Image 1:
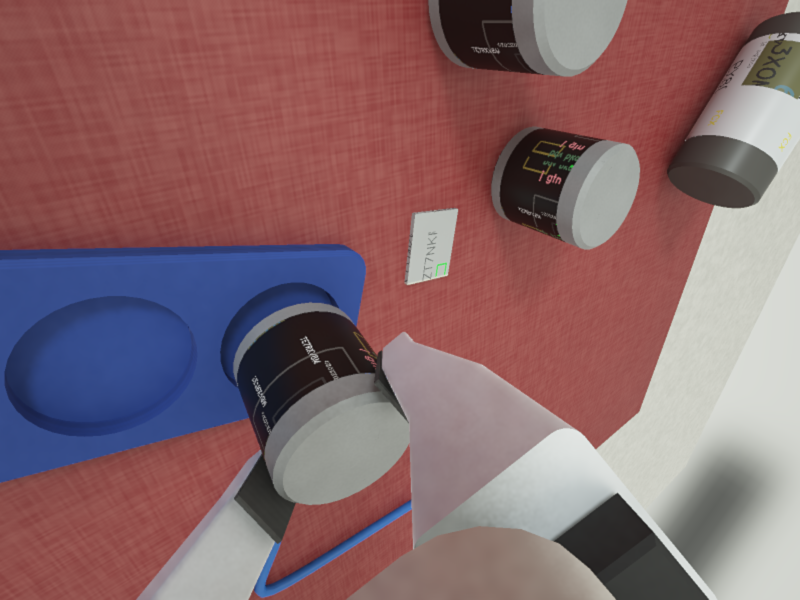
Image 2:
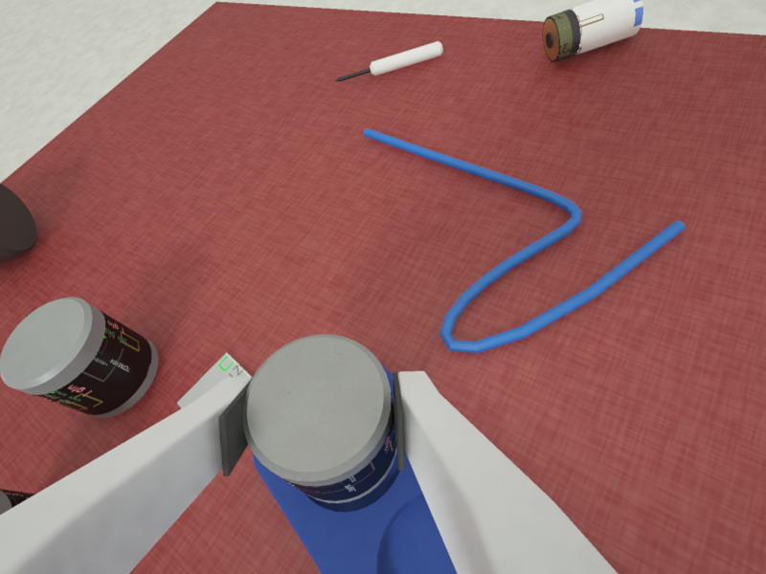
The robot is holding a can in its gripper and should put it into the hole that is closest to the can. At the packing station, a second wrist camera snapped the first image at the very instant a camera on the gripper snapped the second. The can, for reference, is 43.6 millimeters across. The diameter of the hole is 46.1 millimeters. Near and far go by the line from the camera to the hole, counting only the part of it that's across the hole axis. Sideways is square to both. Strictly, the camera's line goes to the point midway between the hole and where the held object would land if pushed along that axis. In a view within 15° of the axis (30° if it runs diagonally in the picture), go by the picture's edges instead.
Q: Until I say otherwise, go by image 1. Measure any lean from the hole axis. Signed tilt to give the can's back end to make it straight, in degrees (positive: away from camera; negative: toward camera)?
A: -3°
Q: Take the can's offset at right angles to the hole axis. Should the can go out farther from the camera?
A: No
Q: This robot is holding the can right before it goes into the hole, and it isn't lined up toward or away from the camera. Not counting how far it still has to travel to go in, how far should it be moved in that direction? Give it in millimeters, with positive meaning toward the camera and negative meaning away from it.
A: +0.7 mm
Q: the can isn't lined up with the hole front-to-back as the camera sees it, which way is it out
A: back, away from the camera
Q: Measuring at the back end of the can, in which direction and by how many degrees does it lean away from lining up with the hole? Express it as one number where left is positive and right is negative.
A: +9°
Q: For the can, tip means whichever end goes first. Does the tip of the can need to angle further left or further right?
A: Further left
